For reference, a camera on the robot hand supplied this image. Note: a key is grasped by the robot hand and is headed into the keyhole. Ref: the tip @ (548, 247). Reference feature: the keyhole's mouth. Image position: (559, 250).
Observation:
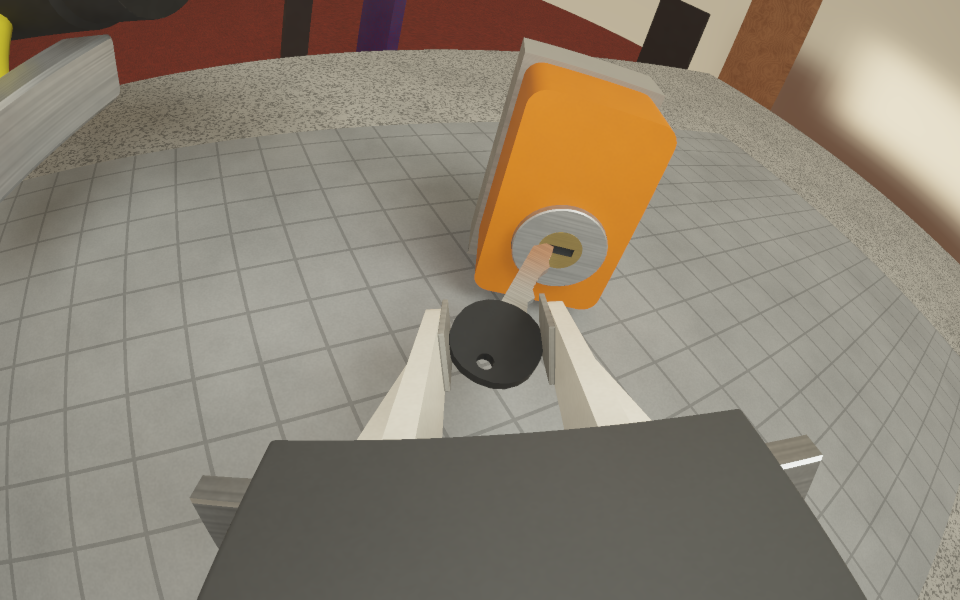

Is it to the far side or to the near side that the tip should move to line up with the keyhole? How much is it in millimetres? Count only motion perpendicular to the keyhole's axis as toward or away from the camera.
8.6 mm to the far side
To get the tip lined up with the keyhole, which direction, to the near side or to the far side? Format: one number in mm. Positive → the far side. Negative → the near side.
8.6
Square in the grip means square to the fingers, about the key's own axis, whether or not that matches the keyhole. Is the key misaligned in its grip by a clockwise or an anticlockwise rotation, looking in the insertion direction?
Clockwise
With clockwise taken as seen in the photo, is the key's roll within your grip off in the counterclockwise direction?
No
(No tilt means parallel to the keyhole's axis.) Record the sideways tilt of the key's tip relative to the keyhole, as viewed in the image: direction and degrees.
Right, 23°
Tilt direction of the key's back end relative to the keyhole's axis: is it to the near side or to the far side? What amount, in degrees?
3 degrees to the far side
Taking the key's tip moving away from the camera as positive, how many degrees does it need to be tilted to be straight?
3°
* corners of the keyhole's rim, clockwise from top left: (548, 243), (574, 250), (571, 257), (545, 251)
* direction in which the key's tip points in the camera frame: [0.42, -0.70, 0.58]
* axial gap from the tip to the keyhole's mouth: 9.3 mm
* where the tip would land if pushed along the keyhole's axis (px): (547, 227)
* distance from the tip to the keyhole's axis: 9.1 mm
